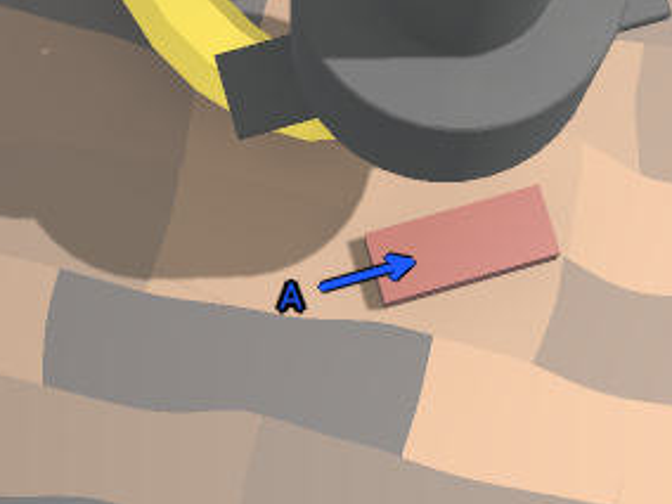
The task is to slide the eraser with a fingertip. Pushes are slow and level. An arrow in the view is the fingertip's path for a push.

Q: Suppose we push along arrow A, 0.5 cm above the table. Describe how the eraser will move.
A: It slides along with almost no turn.
